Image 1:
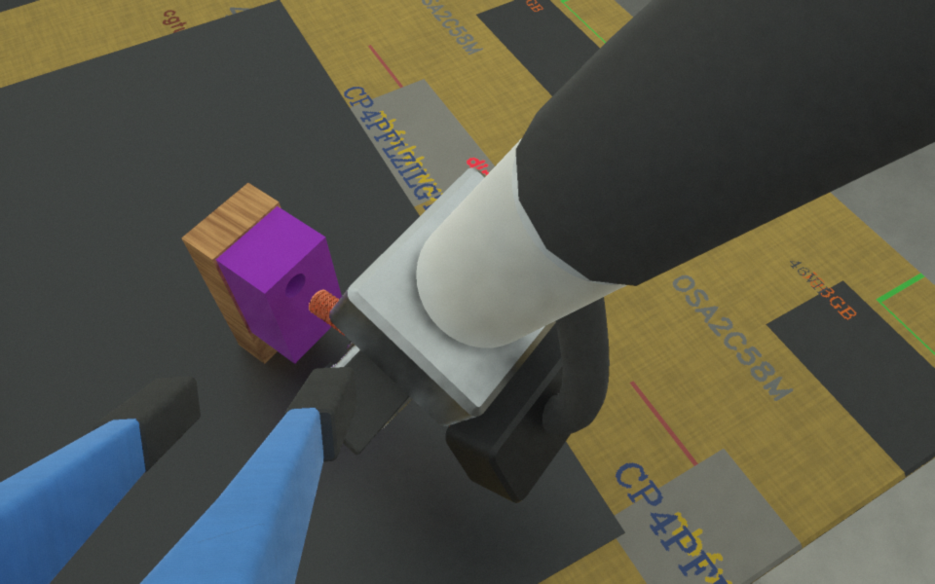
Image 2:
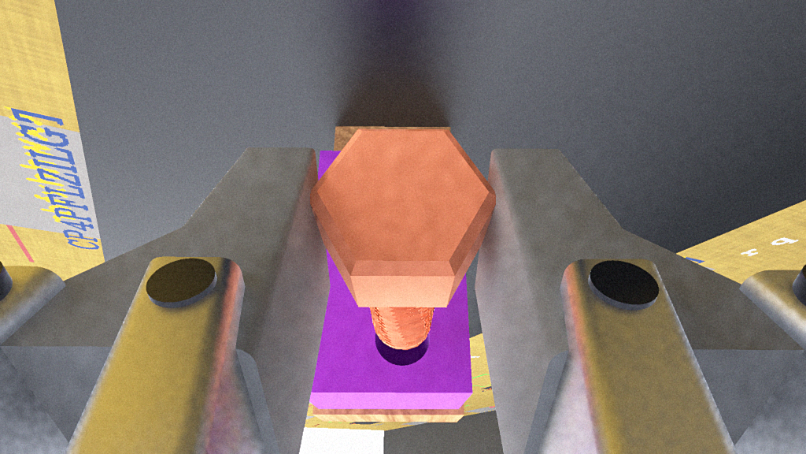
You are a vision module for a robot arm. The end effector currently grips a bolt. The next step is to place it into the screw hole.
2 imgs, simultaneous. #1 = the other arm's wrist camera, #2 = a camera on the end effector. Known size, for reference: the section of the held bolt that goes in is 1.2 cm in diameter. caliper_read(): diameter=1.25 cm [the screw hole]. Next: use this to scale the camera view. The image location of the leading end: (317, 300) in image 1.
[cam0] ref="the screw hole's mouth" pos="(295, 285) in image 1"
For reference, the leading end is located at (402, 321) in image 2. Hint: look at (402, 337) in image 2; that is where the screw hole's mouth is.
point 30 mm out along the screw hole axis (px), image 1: (345, 319)
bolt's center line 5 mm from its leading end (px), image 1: (325, 306)
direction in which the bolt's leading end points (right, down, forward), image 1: [-0.80, -0.49, 0.34]
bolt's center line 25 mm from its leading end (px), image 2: (402, 277)
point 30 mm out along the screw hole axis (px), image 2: (402, 295)
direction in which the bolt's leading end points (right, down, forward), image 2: [0.00, 0.44, 0.90]
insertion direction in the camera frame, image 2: [0.00, 0.44, 0.90]
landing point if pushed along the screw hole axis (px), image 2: (402, 337)
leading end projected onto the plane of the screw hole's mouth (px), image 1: (295, 285)
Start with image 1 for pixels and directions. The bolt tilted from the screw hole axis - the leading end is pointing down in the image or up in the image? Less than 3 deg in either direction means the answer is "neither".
neither
